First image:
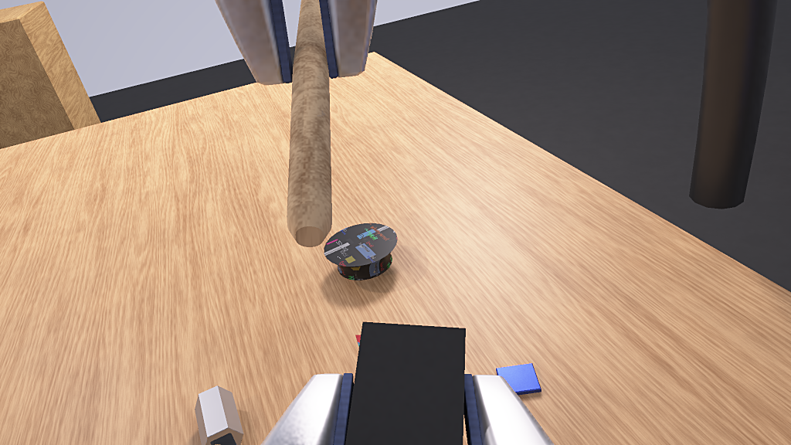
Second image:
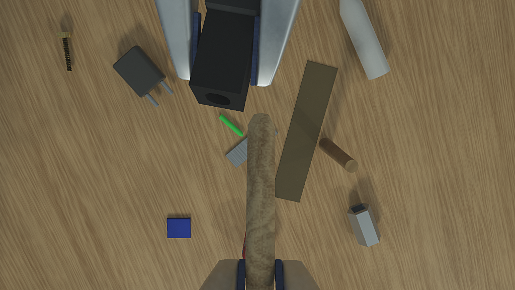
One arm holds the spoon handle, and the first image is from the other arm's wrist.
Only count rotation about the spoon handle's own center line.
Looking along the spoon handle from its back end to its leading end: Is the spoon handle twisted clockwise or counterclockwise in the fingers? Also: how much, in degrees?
Counterclockwise, 10°

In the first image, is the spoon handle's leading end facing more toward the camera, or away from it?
Toward

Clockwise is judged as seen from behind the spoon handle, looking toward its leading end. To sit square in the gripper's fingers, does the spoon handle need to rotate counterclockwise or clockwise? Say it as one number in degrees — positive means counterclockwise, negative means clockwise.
-10

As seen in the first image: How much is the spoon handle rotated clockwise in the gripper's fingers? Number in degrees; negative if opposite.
10
